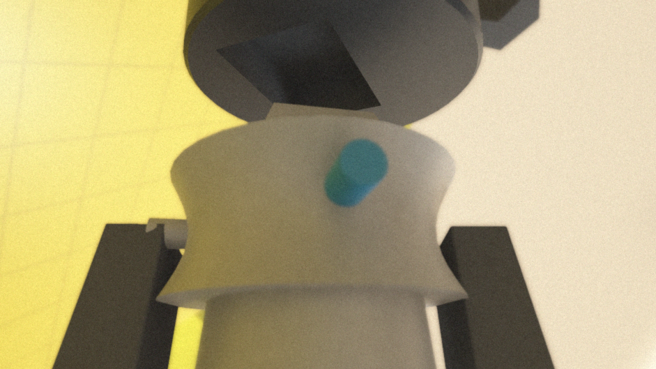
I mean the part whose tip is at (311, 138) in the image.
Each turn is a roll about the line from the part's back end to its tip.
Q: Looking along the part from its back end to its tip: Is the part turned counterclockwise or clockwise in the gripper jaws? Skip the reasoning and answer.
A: Clockwise

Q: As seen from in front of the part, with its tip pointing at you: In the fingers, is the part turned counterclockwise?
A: Yes

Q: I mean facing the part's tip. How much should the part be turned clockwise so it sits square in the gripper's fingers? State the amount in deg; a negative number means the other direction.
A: 9.8
